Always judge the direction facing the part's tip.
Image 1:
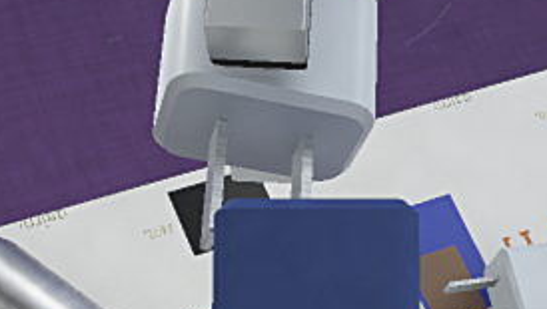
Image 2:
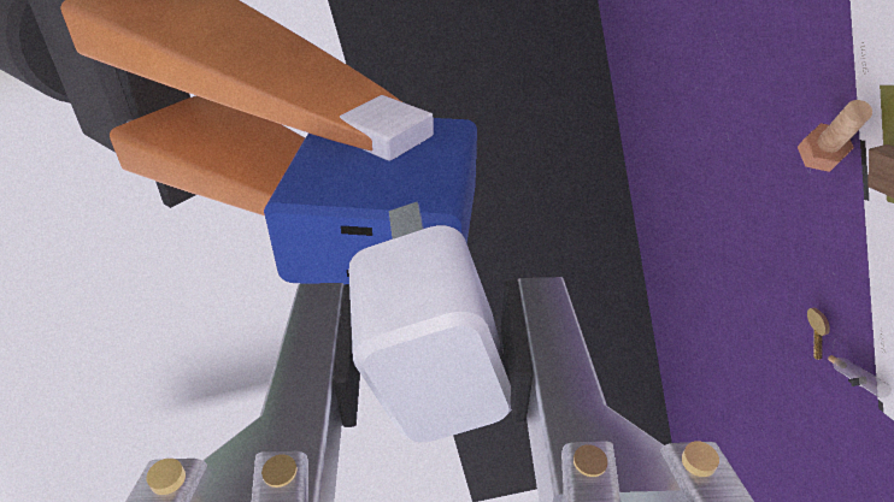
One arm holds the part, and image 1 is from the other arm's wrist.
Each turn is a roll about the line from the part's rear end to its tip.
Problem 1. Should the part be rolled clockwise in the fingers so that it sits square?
no
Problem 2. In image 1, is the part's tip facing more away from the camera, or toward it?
toward
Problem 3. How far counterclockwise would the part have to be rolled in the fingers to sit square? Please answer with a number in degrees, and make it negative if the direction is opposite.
17
